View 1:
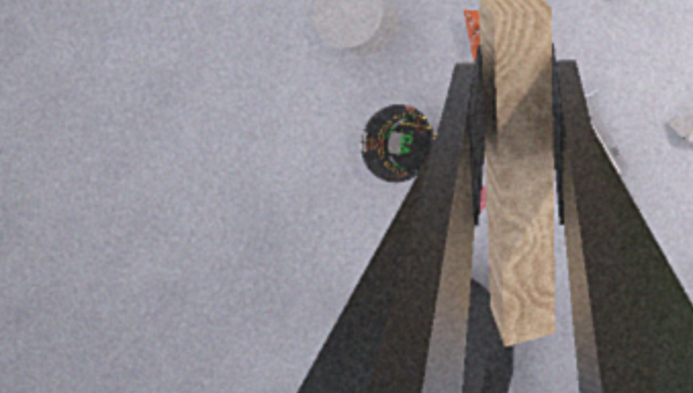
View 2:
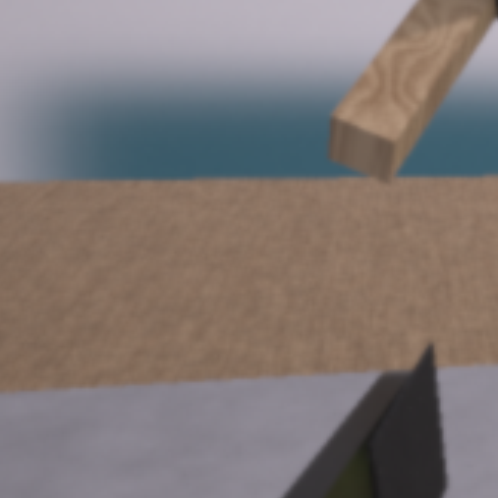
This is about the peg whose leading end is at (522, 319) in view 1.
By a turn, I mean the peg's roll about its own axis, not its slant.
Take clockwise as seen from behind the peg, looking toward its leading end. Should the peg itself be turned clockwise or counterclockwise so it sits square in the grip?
clockwise

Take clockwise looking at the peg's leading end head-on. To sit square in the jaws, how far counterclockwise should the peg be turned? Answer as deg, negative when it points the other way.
17

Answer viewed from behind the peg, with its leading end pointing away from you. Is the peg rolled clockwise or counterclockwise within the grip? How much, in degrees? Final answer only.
counterclockwise, 17°

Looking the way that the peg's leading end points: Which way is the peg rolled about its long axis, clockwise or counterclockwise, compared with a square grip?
counterclockwise
